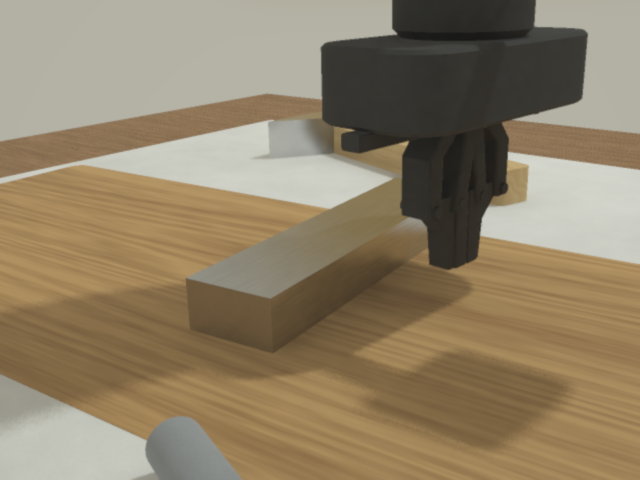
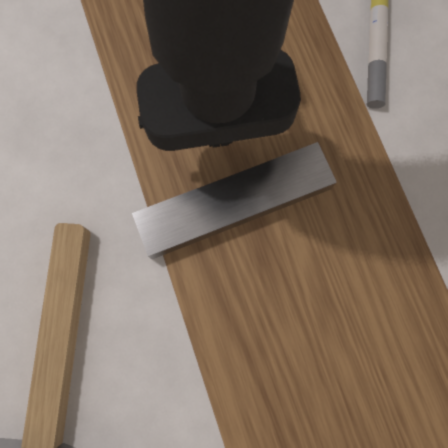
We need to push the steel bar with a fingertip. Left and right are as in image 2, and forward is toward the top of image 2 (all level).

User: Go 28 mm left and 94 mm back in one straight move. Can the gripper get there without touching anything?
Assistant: No
